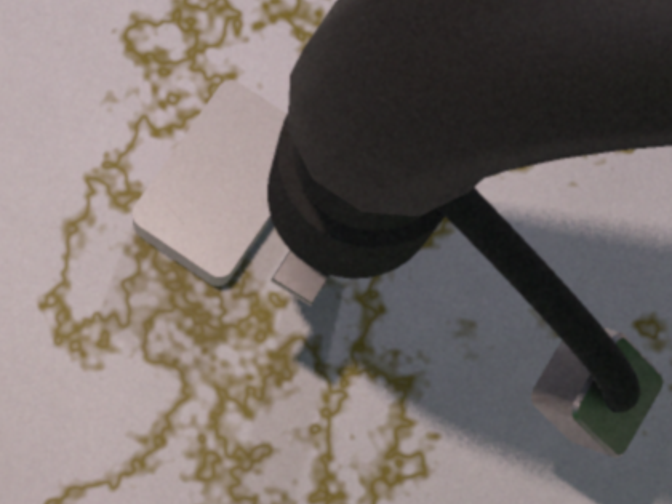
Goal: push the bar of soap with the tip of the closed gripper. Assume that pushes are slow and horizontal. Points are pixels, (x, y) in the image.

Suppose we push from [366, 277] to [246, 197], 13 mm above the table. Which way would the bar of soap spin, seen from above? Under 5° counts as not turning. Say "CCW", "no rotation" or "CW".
no rotation
